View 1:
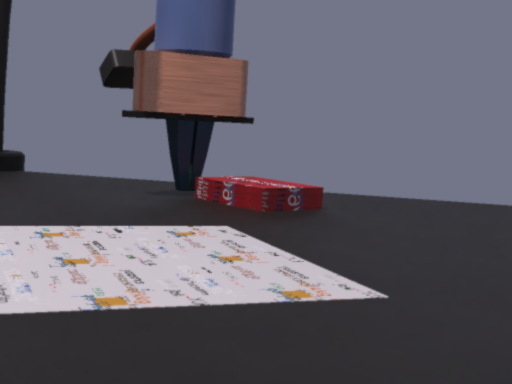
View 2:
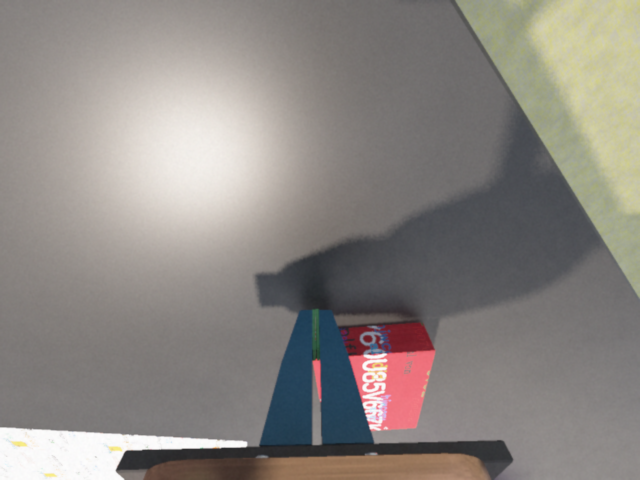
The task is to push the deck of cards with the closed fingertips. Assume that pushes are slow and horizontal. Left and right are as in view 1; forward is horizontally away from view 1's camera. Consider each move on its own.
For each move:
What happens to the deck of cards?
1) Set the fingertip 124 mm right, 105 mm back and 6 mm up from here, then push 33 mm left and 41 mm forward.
It slides along with almost no turn.
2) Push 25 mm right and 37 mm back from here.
It slides, and turns counterclockwise by about 15° (seen from above).
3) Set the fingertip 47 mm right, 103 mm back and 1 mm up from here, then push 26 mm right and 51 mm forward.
It slides, and turns counterclockwise by about 25° (seen from above).
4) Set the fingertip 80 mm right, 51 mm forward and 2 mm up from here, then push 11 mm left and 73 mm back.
It slides, and turns counterclockwise by about 15° (seen from above).
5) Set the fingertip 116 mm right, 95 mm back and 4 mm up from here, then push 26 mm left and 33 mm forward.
It slides along with almost no turn.
